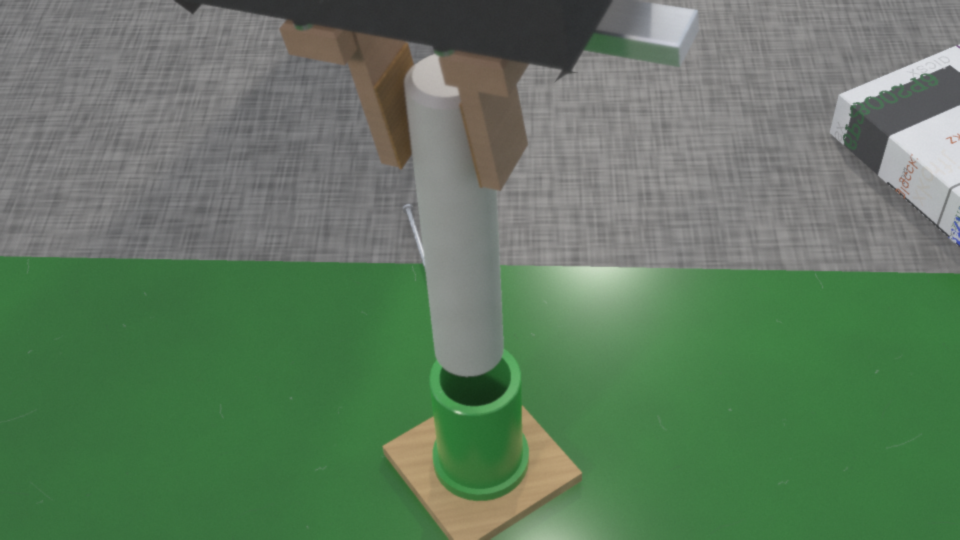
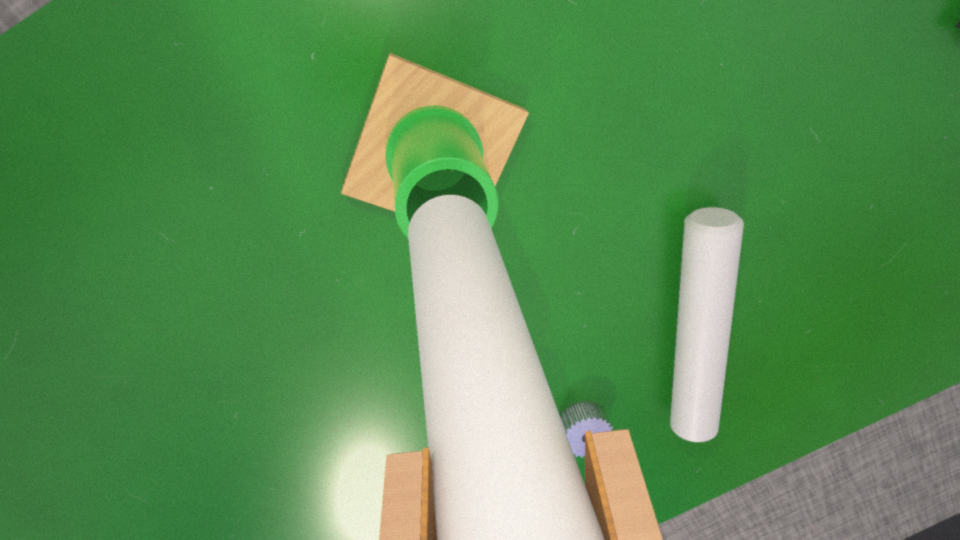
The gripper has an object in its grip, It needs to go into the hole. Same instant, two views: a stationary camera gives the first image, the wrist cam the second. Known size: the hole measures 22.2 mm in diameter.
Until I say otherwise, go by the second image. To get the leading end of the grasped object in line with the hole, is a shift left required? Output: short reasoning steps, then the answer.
Leading end at (448, 229), hole at (447, 208)
Gap along the axis ≈ 12.2 mm
Pushed straight in, it lands at (444, 210)
Its miss has a component of 3.9 px left
Scale that way ≈ 3.69 px/mm
Offset = 3.9 / 3.69 = 1.1 mm
=> No
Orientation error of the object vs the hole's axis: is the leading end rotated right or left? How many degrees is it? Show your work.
Leading end at (448, 229)
50 mm back along its center line: (474, 343)
If it were straight, that would be at (474, 343)
The difference has a component of 0.6 px left
At about 5.38 px/mm, that's 0.6 / 5.38 = 0.1 mm
Its back end leans asin(0.1 / 50) = 0° that way
=> 0 degrees
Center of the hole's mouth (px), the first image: (475, 376)
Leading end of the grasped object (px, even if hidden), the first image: (469, 352)
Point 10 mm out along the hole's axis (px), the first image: (473, 356)
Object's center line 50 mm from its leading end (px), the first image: (460, 237)
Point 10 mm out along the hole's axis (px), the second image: (451, 223)
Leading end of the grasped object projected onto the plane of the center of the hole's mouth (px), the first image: (471, 377)
